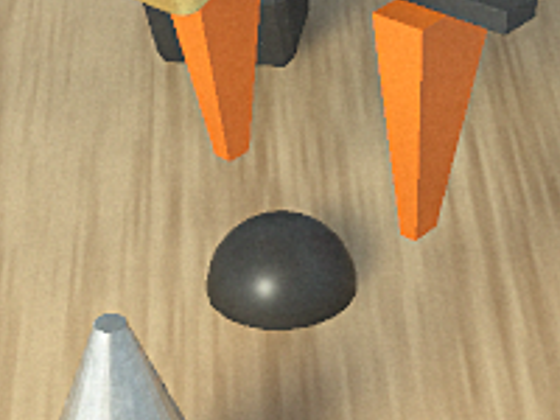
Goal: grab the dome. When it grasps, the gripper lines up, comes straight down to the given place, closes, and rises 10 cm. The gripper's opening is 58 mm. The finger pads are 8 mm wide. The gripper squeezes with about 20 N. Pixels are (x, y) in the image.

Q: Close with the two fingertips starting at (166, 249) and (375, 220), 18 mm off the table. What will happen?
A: It slips out of the fingers as they lift.
